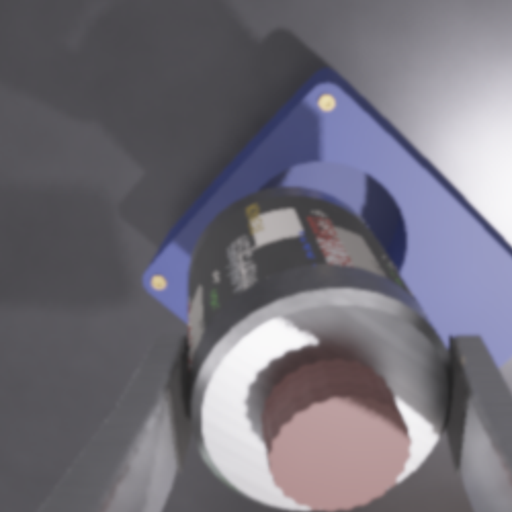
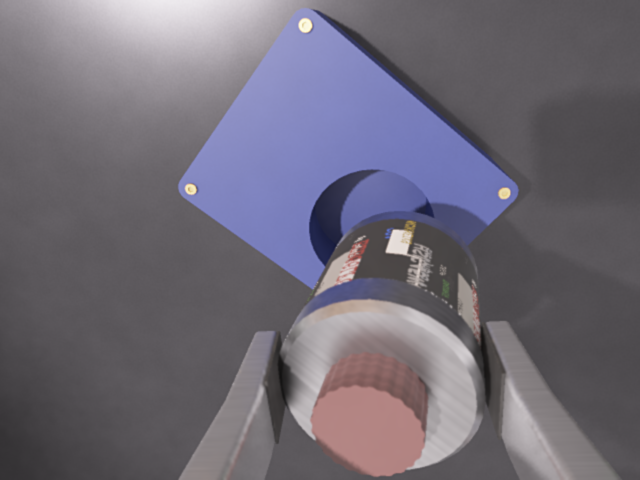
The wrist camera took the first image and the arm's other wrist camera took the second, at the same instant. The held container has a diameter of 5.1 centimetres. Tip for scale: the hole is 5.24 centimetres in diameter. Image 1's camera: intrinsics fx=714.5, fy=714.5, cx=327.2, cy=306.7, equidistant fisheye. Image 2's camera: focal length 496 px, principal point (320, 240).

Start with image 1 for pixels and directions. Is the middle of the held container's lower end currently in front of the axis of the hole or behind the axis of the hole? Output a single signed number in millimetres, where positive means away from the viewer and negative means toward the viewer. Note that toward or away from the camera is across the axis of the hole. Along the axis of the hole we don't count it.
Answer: -3.1
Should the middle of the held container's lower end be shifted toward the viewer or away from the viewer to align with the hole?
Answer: Away
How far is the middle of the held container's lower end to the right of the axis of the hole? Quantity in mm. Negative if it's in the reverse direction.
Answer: -10.2
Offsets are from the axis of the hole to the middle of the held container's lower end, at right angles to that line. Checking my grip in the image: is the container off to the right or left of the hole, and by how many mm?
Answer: Left, 10.2 mm
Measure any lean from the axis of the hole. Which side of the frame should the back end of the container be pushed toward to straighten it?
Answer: Left
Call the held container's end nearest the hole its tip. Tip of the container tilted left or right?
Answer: Left
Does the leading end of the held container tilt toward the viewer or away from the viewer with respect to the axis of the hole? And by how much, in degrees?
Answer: 0°
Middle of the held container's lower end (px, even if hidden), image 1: (284, 277)
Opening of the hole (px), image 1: (323, 243)
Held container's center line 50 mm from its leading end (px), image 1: (316, 379)
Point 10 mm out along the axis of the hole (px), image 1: (323, 255)
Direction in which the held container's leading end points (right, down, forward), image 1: [-0.18, -0.45, 0.87]
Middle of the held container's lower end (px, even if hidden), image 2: (402, 276)
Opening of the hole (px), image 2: (371, 230)
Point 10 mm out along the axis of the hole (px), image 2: (372, 240)
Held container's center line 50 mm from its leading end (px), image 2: (382, 363)
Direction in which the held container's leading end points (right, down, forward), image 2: [0.25, -0.39, 0.88]
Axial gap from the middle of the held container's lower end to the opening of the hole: 34.7 mm
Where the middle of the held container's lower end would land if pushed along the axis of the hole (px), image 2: (395, 237)
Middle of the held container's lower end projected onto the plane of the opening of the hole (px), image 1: (290, 232)
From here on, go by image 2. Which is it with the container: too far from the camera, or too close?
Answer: Too far from the camera, 4.4 mm.
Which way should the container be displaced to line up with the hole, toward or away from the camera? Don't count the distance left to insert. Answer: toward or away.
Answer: toward
